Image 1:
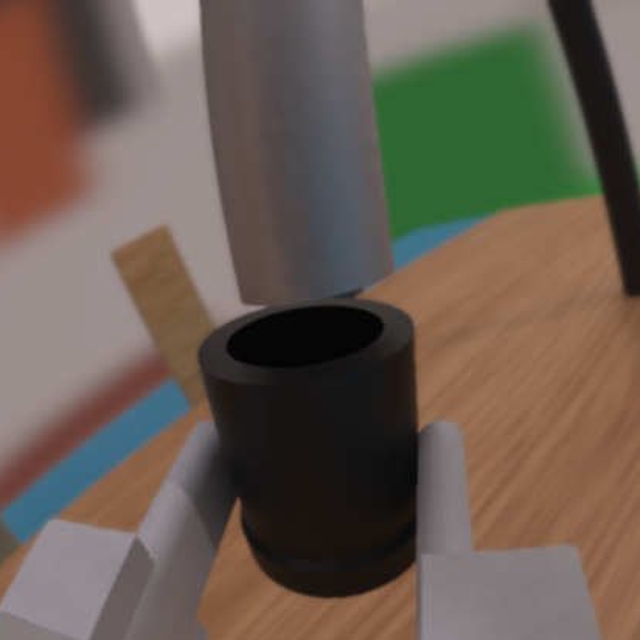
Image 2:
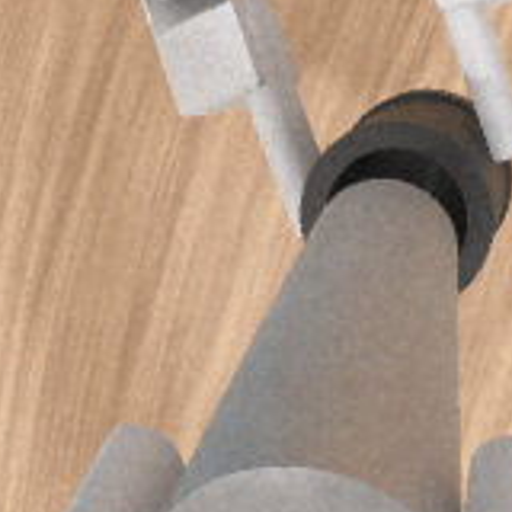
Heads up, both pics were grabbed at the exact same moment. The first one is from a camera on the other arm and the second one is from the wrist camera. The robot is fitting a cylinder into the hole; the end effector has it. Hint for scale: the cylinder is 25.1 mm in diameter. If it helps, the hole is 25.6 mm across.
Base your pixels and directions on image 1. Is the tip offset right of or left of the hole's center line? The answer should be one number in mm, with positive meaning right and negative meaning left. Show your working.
Tip at (317, 281), hole at (304, 331)
Gap along the axis ≈ 7.1 mm
Pushed straight in, it lands at (321, 323)
Its miss has a component of 18.3 px right
Scale that way ≈ 6.17 px/mm
Offset = 18.3 / 6.17 = 3.0 mm
Final answer: 3.0

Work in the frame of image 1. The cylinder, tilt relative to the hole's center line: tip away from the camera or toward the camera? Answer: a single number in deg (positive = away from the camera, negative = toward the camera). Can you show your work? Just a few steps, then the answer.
If it were straight, the cylinder would be seen about 75° from end-on
It's seen about 79° from end-on
Its tail end leans 79 - 75 = 4° away from the camera, so its tip points toward the camera
Final answer: -4

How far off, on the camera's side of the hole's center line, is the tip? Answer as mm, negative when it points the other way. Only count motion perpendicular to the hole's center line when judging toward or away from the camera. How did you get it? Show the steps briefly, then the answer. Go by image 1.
Image 1: tip at (317, 281), hole at (304, 331)
Image 2: tip at (383, 251), hole at (395, 219)
Let g be the gap along the axis, d the offset away from image 1's camera, and s the offset to the right in image 1
s ≈ 3.0 mm
In image 1 it looks 7.5 mm out along the axis: 0.94 g + 0.35 d - 0.01 s = 7.5
In image 2 it looks 1.5 mm across the axis (right is positive): 0.95 d - 0.3 s = 1.5
Solving: g = 7.1 mm, d = 2.5 mm
Final answer: -2.5

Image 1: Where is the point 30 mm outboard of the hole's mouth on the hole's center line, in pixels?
(286, 137)

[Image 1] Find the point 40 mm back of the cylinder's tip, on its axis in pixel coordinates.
(283, 35)

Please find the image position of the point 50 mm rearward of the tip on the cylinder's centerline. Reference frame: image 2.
(355, 367)

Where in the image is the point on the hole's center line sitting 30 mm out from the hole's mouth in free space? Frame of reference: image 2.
(361, 268)

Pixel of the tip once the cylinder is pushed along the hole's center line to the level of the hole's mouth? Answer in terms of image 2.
(390, 240)
